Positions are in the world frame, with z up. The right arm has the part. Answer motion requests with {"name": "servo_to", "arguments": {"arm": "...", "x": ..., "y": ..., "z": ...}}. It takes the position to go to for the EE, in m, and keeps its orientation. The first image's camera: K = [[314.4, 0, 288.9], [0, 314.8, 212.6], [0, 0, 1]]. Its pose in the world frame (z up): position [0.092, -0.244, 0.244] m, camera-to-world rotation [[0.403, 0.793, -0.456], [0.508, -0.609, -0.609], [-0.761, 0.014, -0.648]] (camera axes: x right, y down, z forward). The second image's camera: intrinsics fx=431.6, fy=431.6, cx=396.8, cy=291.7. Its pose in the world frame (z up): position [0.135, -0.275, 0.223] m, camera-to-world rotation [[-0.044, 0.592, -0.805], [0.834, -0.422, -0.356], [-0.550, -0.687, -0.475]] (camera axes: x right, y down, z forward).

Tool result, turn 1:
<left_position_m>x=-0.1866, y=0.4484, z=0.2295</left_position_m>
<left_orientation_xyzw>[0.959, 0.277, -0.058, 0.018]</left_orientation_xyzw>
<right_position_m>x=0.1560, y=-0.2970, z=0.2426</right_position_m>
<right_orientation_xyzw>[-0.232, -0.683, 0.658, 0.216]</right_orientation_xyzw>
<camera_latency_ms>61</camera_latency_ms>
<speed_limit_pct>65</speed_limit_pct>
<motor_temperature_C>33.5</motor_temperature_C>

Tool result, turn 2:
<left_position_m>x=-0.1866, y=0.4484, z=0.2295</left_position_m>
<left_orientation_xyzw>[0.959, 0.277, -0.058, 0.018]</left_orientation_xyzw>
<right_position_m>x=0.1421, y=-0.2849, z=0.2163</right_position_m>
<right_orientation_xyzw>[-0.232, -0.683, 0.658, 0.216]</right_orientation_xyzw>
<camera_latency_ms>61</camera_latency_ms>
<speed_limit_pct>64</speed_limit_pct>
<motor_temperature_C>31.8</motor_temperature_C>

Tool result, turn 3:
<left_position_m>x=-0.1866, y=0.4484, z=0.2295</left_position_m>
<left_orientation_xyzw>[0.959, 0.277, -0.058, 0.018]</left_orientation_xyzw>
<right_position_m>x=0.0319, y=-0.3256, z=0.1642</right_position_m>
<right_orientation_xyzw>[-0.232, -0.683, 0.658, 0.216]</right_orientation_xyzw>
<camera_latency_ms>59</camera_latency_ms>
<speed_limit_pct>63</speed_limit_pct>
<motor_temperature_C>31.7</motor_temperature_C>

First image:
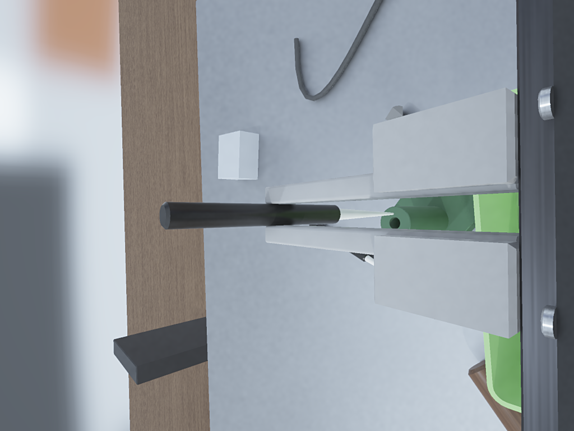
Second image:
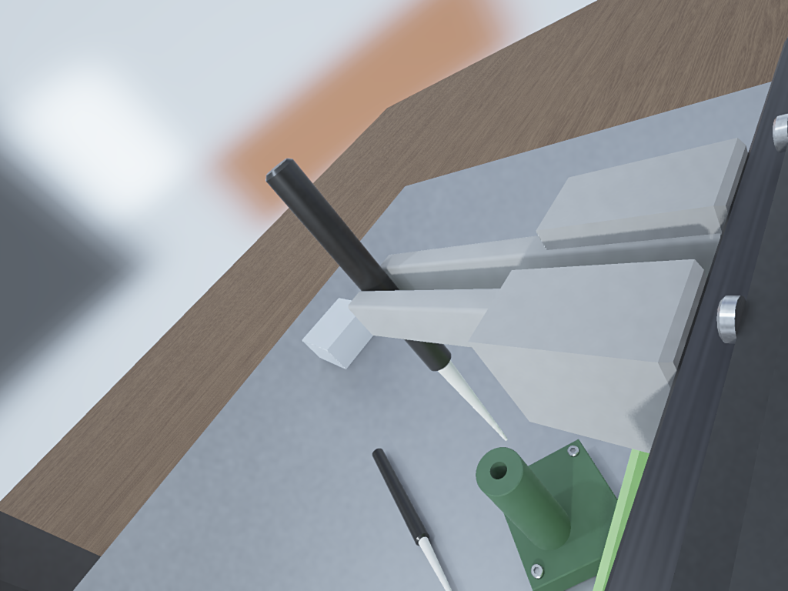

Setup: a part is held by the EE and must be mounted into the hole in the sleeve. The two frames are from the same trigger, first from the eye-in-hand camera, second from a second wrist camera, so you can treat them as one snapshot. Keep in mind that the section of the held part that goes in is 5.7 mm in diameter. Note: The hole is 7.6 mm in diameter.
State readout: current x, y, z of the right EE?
x=0.0319, y=-0.3256, z=0.1642

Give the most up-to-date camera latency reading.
59 ms

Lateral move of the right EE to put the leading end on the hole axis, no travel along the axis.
{"name": "servo_to", "arguments": {"arm": "right", "x": 0.0301, "y": -0.3381, "z": 0.1642}}
